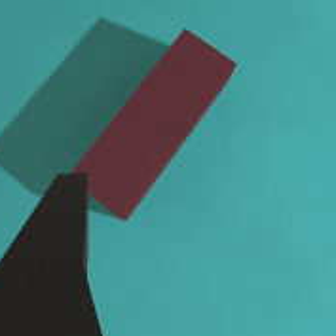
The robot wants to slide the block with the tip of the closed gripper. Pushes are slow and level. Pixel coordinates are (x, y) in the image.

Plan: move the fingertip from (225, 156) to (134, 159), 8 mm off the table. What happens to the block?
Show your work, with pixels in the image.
In the image, it goes mostly left.
The center of mass is at (155, 124).
The push's line passes below the center of mass.
Pushing left, below the center of mass, turns it clockwise.
Answer: It slides, and turns clockwise by about 20° (seen from above).
